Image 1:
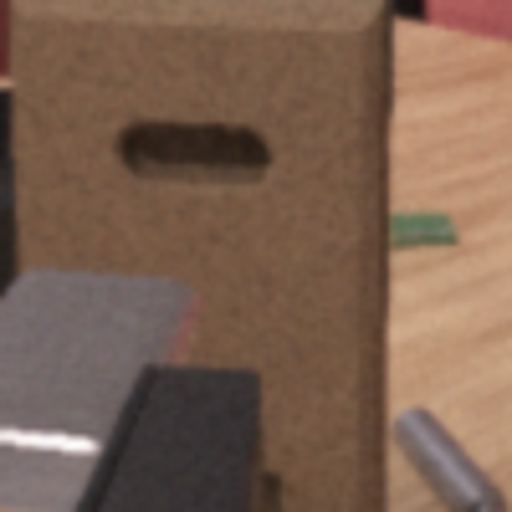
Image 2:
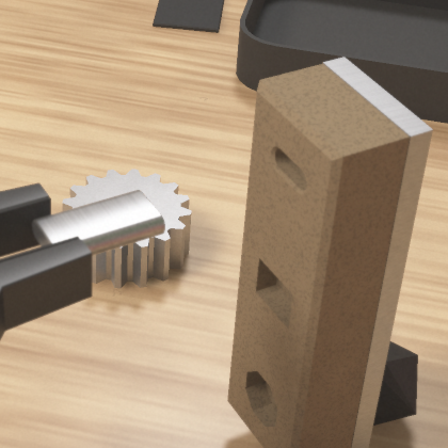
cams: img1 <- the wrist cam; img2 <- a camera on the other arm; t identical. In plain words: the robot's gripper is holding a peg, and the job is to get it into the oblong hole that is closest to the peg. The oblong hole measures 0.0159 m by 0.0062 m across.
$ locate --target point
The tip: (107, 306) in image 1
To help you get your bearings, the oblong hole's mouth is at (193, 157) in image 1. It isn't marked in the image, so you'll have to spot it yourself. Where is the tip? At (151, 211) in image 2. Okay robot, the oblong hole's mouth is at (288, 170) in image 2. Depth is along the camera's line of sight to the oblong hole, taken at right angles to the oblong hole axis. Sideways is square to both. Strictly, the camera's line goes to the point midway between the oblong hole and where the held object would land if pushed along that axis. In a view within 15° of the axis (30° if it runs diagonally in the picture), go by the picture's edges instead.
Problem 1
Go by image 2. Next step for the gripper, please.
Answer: It's lined up and straight, so slide it straight in.
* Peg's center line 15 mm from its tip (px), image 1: (61, 385)
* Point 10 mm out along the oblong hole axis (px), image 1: (176, 187)
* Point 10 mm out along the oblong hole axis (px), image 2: (256, 179)
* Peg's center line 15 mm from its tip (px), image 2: (96, 227)
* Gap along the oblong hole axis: 40.9 mm
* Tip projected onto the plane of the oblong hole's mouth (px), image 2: (288, 170)
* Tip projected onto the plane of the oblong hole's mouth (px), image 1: (193, 157)
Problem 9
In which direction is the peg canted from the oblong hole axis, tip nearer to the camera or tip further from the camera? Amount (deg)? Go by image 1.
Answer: 0°
